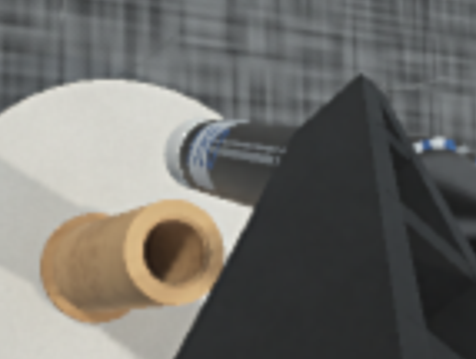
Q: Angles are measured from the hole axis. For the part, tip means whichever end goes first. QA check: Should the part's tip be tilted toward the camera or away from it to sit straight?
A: The tip should be tilted 12° toward the camera.

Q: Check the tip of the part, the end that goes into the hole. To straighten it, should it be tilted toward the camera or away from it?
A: Toward the camera

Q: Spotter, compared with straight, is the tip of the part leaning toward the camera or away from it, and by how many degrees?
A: Away from the camera, 12°

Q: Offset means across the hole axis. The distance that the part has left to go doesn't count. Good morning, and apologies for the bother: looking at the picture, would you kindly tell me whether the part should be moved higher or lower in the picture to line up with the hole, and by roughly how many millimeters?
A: Lower, by 14 mm

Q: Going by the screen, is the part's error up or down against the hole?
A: The error is up on the screen.

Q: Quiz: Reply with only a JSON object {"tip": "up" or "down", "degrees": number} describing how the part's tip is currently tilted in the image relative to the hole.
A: {"tip": "up", "degrees": 9}

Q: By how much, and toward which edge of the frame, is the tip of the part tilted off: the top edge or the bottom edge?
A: 9° toward the top edge

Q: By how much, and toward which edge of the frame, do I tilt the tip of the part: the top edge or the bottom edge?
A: 9° toward the bottom edge

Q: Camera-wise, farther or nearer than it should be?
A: Nearer

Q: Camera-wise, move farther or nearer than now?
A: Farther

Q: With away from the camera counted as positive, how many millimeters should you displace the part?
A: 3 mm
